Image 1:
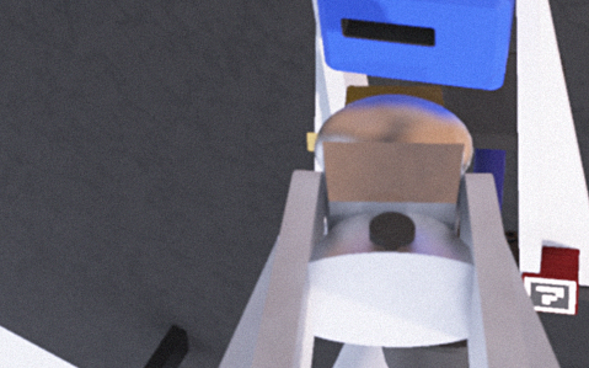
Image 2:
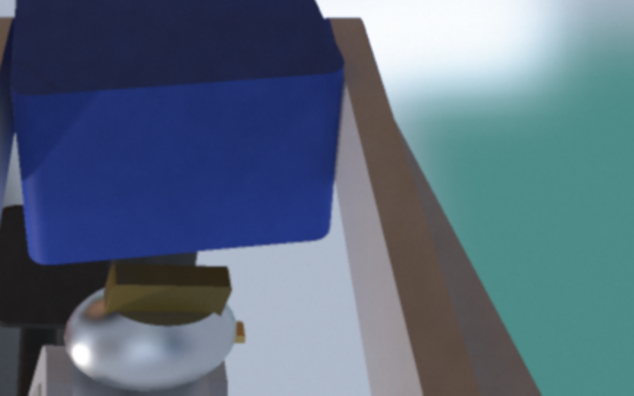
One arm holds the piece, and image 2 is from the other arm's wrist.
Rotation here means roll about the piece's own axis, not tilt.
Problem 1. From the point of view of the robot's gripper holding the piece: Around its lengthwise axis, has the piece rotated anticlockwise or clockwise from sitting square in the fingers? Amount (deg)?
0°

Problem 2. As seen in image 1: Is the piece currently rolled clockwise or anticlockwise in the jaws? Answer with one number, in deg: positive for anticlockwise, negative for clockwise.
0
